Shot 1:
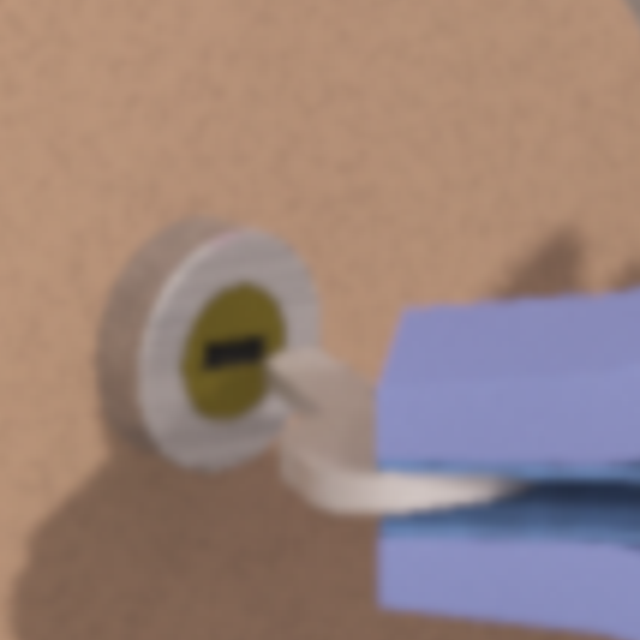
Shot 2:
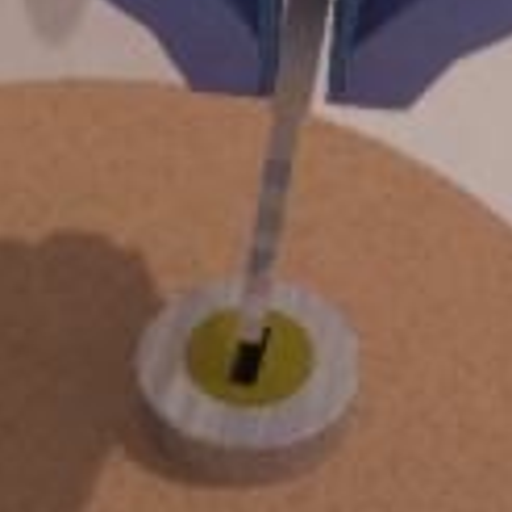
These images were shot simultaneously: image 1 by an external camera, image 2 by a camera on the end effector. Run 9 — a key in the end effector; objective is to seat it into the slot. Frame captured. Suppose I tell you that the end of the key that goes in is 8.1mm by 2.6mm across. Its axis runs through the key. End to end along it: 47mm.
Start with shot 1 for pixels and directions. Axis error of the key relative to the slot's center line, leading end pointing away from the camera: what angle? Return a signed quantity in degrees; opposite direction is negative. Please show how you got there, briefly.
If it were straight, the key would be seen about 47° from end-on
It's seen about 22° from end-on
Its rear end leans 47 - 22 = 25° towards the camera, so its leading end points away from the camera
So: 25

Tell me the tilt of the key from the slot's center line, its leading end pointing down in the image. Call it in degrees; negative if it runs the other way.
-8

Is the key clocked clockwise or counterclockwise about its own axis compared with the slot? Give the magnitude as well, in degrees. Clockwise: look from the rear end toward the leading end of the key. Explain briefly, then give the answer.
Across its leading end, its midline runs from (286, 363) to (310, 360)
Matched to the slot, that would run from (286, 361) to (310, 361)
So it's rolled about 8° counterclockwise
So: counterclockwise, 8°

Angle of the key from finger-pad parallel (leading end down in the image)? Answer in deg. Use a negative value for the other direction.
5

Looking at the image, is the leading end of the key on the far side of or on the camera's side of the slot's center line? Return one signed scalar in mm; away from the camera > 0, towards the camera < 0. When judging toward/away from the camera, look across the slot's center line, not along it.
2.5

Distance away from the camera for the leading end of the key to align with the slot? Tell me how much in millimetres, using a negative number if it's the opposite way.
-2.5
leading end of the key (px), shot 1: (298, 361)
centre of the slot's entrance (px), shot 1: (234, 352)
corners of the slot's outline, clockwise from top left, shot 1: (203, 342), (267, 332), (264, 362), (200, 372)
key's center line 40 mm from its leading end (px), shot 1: (424, 466)
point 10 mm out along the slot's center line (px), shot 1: (305, 377)
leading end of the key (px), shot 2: (248, 336)
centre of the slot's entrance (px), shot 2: (249, 355)
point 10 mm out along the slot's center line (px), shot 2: (253, 290)
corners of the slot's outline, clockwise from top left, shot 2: (244, 323), (271, 328), (254, 388), (227, 383)
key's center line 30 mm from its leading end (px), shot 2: (298, 50)
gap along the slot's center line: 6.1 mm
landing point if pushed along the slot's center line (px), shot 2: (246, 375)
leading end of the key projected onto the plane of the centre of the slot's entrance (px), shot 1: (255, 346)

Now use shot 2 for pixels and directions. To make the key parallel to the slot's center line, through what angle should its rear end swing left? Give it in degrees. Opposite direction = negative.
6

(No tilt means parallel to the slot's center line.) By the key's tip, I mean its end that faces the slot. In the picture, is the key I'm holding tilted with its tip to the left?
Yes
